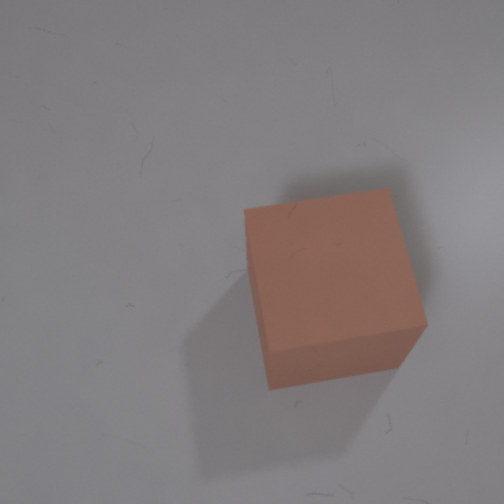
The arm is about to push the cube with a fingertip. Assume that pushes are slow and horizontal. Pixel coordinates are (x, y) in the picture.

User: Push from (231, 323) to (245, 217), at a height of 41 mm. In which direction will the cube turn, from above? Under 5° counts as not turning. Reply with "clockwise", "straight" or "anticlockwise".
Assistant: clockwise
